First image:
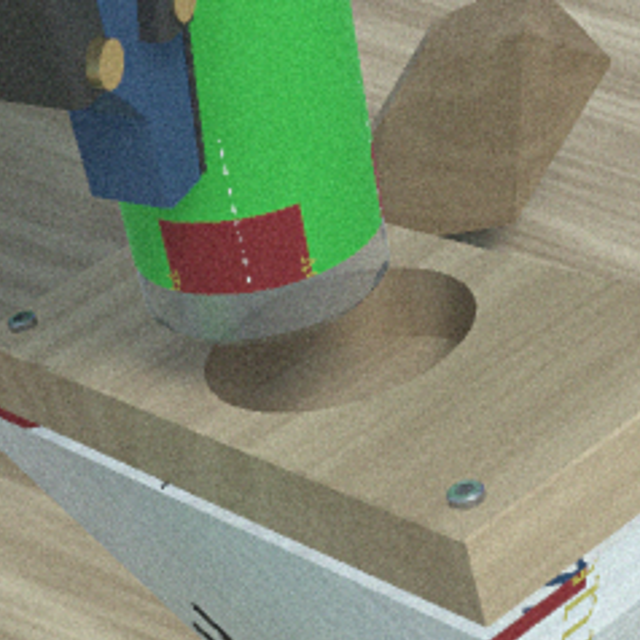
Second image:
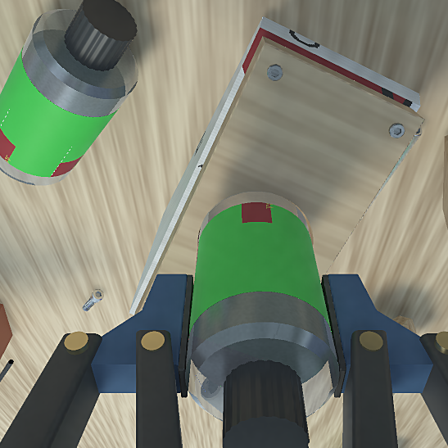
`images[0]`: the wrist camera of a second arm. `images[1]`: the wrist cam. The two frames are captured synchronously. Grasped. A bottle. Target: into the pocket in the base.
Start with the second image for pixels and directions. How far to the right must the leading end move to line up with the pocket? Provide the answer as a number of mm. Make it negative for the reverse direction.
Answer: 0.3
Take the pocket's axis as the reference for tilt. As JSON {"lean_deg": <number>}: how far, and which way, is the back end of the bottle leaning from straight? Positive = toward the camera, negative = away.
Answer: {"lean_deg": -5}
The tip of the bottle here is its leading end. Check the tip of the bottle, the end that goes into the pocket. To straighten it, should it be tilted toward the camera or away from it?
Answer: Away from it
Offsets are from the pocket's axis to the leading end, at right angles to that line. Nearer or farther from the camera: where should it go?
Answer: farther
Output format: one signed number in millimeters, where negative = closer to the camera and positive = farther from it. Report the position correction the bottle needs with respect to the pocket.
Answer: 7.2
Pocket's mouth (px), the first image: (338, 336)
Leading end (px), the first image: (269, 289)
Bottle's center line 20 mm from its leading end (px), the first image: (237, 132)
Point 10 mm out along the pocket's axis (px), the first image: (318, 262)
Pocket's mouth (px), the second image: (255, 244)
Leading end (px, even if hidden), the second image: (253, 234)
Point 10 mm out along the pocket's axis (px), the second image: (256, 262)
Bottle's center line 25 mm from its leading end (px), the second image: (257, 294)
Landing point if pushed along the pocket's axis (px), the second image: (253, 222)
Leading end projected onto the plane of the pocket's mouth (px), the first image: (284, 341)
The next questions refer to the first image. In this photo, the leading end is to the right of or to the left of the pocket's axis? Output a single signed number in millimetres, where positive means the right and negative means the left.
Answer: -6.5
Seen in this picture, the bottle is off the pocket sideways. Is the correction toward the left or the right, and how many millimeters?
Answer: Toward the right, 6.5 mm
